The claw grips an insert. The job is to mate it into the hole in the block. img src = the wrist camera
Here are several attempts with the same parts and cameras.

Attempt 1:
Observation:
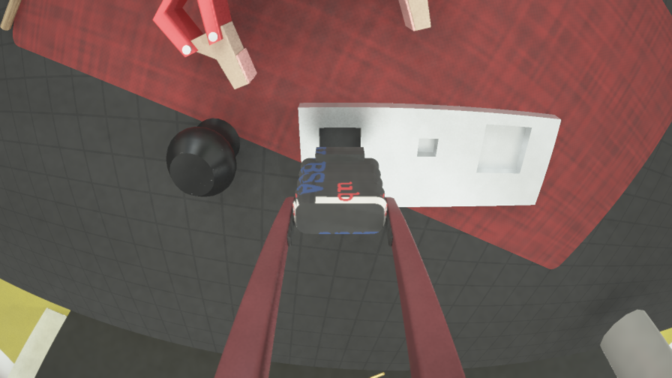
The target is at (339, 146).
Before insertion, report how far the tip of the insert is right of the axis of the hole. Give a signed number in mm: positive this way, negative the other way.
0.0
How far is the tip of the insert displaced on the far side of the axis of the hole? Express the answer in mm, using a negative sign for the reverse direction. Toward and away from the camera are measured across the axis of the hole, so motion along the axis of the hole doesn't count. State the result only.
0.0
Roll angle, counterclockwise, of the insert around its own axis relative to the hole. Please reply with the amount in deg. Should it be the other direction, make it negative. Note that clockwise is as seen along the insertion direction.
0
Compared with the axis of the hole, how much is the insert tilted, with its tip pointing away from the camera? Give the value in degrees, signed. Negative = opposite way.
0
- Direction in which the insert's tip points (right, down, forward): [0.00, -0.53, 0.85]
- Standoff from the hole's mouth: 24.5 mm

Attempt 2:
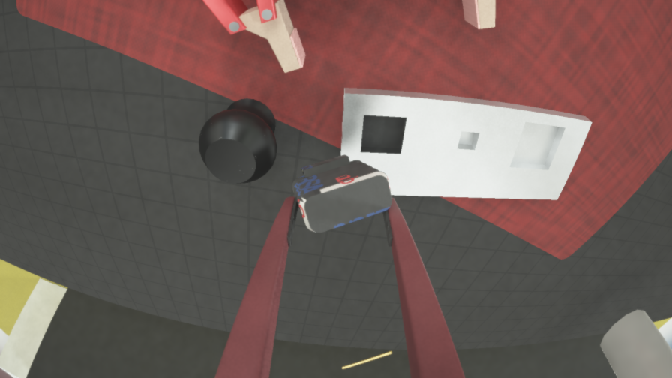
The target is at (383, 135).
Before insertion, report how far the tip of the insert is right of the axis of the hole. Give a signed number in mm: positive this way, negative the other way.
-32.2
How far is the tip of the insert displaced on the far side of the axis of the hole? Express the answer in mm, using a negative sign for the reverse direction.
12.2
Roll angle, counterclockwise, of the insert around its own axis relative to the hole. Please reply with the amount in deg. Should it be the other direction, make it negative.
15
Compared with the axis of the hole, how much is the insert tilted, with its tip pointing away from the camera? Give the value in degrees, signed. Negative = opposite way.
24
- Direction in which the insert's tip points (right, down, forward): [-0.22, -0.22, 0.95]
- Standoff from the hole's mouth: 24.4 mm

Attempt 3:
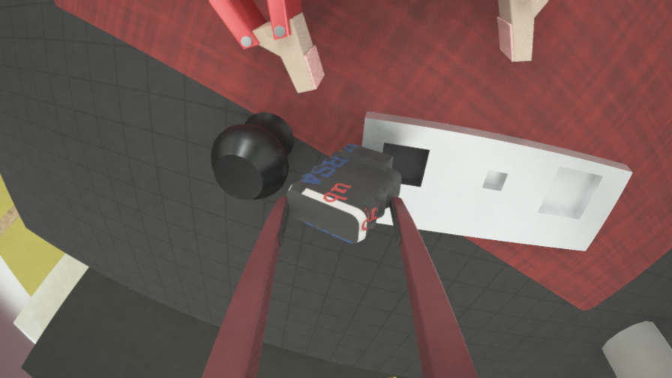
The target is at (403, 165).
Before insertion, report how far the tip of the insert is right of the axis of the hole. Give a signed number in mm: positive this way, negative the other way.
-17.1
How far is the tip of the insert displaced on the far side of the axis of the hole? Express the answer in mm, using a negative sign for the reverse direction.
-1.7
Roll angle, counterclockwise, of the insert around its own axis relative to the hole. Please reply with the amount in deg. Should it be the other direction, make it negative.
3
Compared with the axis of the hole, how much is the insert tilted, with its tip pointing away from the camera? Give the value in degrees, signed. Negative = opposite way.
2
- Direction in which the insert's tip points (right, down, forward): [0.53, -0.48, 0.70]
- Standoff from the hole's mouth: 9.3 mm

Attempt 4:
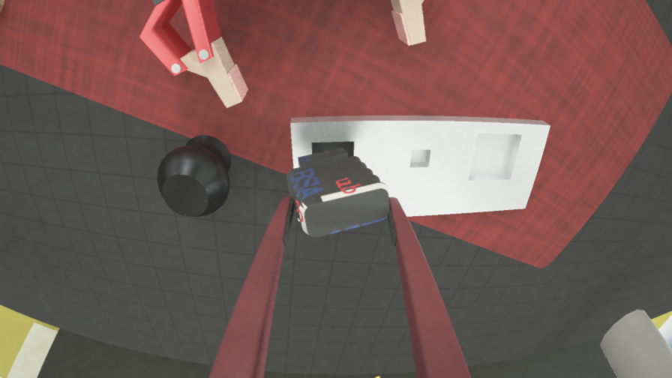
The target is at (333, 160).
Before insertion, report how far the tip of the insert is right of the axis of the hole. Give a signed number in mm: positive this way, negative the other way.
-6.3
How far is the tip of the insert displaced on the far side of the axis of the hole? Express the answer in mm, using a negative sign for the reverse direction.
-3.9
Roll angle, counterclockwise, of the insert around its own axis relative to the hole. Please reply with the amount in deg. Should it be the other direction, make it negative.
5
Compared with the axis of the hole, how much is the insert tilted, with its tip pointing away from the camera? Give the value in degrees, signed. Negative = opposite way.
6
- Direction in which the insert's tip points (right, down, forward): [-0.28, -0.41, 0.87]
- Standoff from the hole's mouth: 19.9 mm

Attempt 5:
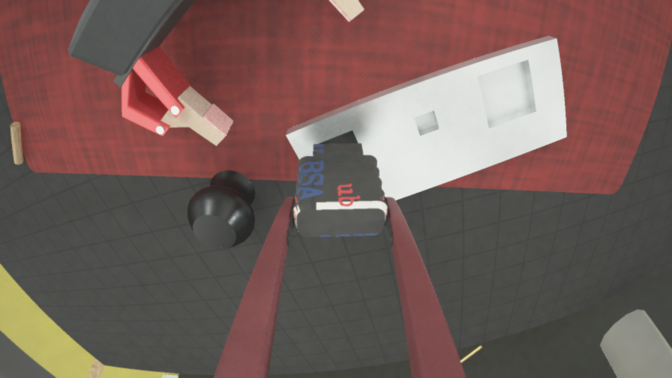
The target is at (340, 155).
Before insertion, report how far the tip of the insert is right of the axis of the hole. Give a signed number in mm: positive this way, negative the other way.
-2.0
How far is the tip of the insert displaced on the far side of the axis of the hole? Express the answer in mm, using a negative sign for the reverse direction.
-6.6
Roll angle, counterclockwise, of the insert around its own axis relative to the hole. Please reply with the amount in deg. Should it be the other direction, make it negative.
-23
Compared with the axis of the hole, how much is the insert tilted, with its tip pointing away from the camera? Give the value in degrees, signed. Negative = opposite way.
-5
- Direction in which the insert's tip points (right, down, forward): [-0.04, -0.62, 0.78]
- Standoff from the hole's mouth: 20.0 mm

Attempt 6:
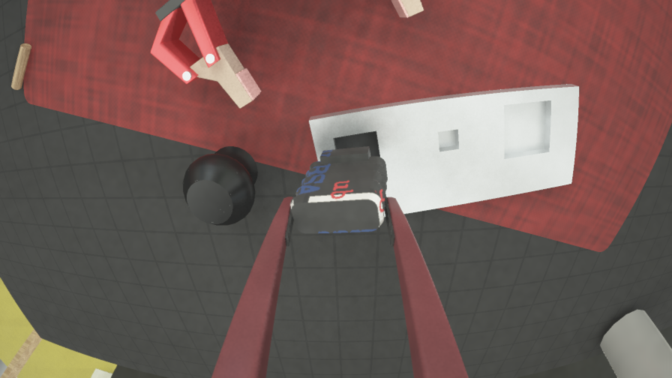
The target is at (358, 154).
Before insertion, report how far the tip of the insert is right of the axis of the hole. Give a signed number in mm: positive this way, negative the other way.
-5.0
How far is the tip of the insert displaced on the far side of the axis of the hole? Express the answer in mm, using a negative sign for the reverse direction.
1.4
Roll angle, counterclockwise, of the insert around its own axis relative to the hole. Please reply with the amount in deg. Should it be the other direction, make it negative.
-1
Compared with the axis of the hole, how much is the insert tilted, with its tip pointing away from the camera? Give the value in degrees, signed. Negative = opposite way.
-3
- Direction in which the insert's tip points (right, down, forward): [0.16, -0.50, 0.85]
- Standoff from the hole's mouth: 16.0 mm

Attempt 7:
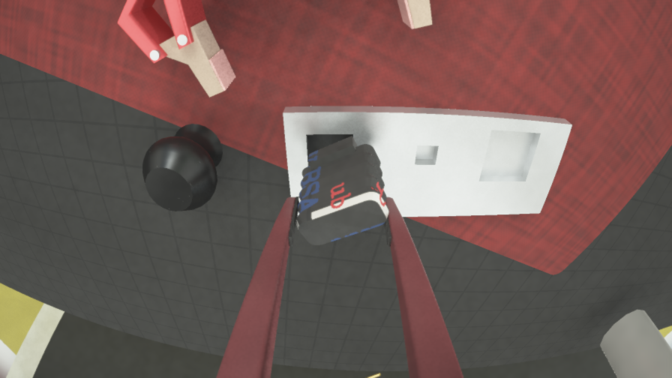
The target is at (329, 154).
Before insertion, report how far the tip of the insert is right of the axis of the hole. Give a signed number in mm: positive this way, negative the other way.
5.8
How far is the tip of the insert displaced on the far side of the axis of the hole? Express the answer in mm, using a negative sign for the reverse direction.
-0.4
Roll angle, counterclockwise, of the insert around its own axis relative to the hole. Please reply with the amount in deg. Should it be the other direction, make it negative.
26
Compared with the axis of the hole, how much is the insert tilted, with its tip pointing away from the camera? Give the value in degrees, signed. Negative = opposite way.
-5
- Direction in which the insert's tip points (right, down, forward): [-0.01, -0.64, 0.76]
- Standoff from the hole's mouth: 7.3 mm
